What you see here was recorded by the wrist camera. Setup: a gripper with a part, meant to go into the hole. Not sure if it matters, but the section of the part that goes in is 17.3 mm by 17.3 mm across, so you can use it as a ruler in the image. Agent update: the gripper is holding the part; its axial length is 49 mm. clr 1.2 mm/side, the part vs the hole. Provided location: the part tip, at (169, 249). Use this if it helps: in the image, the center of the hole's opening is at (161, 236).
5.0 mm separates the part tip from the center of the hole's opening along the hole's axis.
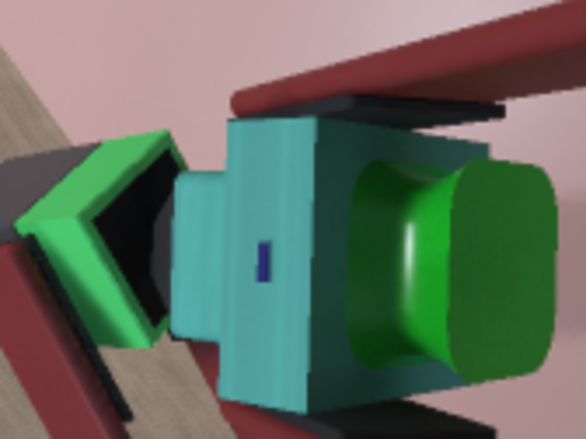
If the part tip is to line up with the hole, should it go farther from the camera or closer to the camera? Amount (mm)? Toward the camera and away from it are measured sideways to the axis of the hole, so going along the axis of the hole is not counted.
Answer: 3.4 mm farther
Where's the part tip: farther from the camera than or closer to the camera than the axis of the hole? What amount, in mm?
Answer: 3.4 mm closer
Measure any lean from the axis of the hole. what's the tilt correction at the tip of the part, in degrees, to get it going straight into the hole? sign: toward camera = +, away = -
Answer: -3°
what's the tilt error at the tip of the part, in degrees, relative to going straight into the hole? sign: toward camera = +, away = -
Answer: +3°
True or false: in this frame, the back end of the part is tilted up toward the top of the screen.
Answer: False
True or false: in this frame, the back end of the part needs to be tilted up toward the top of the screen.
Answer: True
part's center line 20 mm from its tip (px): (285, 256)
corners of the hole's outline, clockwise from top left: (91, 220), (168, 146), (224, 251), (154, 329)
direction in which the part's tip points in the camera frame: [-0.69, -0.01, 0.73]
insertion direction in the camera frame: [-0.64, 0.08, 0.77]
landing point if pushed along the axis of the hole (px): (145, 251)
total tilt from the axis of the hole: 6 deg
